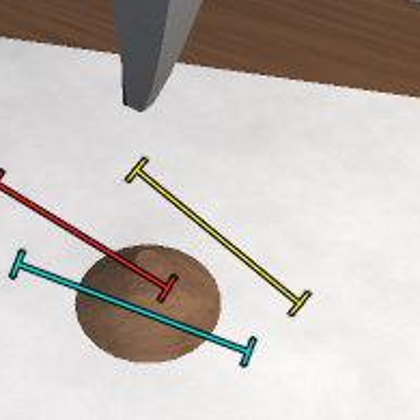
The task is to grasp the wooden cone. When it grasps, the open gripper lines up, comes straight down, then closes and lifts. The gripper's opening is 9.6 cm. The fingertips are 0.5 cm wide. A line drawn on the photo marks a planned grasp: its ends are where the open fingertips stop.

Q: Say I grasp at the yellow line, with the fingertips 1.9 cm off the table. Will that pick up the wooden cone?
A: No
